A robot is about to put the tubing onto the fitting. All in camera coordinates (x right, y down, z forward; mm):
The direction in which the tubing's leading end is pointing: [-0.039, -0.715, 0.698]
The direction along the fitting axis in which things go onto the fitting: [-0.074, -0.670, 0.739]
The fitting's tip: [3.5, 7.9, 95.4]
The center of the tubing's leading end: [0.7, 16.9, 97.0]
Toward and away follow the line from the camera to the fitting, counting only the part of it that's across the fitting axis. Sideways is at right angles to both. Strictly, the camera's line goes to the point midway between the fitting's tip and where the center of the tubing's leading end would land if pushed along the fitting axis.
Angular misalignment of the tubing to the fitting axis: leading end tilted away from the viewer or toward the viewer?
toward
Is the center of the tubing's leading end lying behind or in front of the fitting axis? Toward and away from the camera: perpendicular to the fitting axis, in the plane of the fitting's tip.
behind
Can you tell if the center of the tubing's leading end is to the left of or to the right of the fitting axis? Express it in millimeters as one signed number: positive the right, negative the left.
-4
